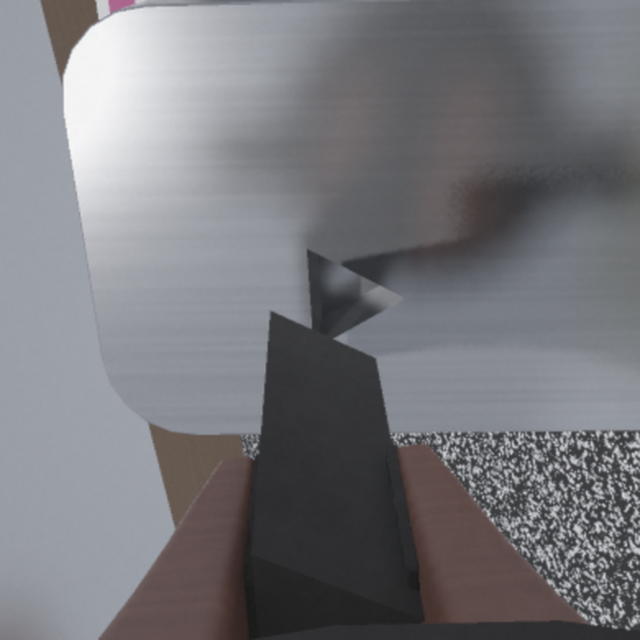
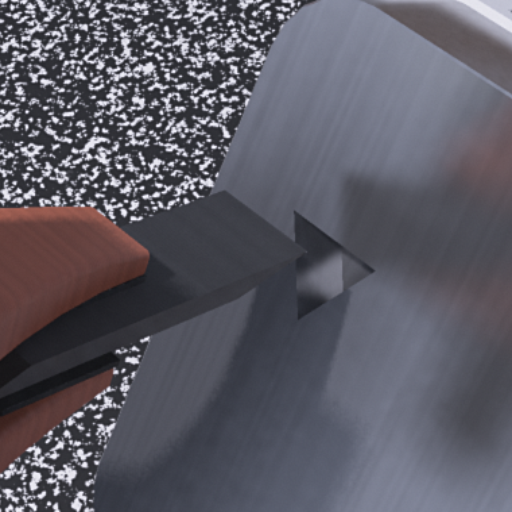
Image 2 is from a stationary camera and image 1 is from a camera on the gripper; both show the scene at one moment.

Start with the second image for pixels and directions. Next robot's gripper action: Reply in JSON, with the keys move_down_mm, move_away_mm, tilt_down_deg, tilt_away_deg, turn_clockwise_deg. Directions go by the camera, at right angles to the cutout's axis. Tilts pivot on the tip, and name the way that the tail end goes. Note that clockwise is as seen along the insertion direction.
{"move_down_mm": 4.2, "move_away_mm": 0.0, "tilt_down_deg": -7, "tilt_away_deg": -4, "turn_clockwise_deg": 0}
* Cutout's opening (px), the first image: (341, 299)
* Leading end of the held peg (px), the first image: (308, 362)
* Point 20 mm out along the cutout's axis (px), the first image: (325, 372)
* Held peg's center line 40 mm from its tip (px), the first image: (313, 583)
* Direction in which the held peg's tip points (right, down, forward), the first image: [-0.11, -0.31, 0.94]
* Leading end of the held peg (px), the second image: (256, 246)
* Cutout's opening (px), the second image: (321, 267)
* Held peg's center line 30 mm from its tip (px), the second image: (82, 315)
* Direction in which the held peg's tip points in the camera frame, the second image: [0.66, -0.24, 0.71]
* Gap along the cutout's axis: 12 mm
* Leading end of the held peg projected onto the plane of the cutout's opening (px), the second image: (314, 235)
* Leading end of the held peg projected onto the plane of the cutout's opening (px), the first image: (319, 320)
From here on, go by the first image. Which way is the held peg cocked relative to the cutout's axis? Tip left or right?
Left
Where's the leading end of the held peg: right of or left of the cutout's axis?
Left
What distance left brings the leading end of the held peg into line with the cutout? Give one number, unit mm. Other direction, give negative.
-2
